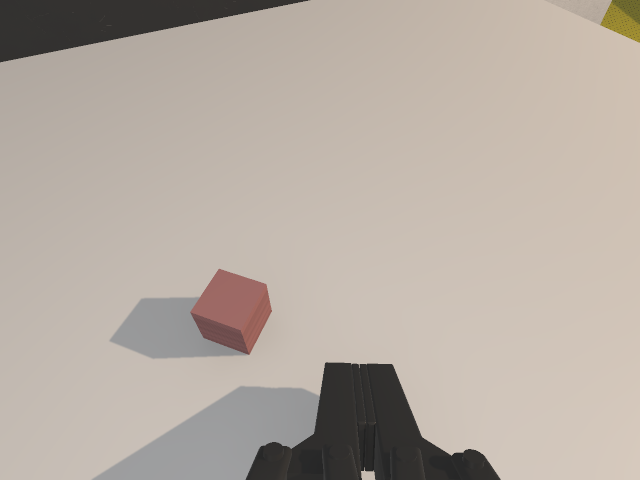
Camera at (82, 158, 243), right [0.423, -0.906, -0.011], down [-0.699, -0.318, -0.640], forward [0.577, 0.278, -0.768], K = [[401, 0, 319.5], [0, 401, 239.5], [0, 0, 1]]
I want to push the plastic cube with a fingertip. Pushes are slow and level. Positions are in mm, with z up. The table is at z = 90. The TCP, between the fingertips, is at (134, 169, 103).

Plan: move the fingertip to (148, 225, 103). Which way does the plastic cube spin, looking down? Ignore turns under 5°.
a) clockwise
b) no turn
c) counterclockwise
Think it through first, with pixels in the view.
The push goes from (358, 383) to (243, 294).
In the view, it goes mostly left.
The center of mass is at (234, 311).
The push's line passes above the center of mass.
Pushing left, above the center of mass, turns it counterclockwise.
Answer: c
